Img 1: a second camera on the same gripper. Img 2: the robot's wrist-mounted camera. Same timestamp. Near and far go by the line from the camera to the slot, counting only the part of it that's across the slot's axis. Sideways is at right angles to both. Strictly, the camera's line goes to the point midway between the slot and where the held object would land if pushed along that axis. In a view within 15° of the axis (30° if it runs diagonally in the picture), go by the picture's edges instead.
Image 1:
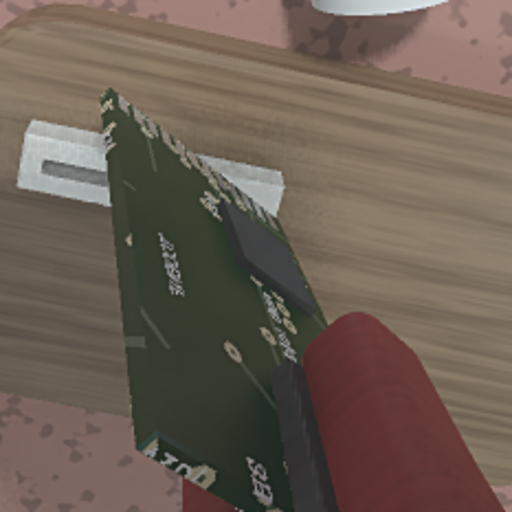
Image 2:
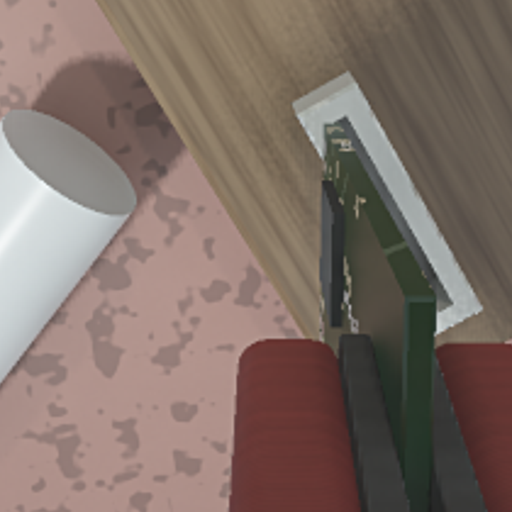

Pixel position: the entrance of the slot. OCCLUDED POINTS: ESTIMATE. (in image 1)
[149, 188]
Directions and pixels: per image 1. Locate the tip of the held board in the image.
[193, 160]
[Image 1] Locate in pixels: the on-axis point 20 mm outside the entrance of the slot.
[137, 289]
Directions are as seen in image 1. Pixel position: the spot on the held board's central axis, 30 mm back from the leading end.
[256, 355]
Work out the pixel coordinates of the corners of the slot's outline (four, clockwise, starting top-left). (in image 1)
[43, 158], [257, 203], [253, 217], [40, 173]
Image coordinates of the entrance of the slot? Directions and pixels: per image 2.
[393, 216]
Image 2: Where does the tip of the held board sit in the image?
[328, 245]
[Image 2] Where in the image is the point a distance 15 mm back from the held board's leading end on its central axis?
[345, 305]
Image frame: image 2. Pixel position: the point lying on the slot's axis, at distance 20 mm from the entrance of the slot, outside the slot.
[450, 319]
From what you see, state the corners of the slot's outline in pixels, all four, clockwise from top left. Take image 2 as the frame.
[330, 124], [346, 115], [453, 304], [438, 313]
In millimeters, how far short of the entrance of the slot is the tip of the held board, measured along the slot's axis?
5 mm
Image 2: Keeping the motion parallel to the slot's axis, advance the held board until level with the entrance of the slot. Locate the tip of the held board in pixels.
[320, 222]
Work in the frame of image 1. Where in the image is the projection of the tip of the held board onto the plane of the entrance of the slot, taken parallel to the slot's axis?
[193, 140]
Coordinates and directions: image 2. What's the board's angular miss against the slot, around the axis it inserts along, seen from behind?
31 degrees clockwise
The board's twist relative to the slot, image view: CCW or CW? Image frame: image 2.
CW
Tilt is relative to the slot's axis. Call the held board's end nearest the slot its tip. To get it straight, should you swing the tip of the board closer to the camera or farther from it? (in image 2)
closer
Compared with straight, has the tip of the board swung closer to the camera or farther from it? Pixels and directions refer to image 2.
farther
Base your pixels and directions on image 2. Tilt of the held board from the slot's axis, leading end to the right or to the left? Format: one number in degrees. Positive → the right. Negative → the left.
1
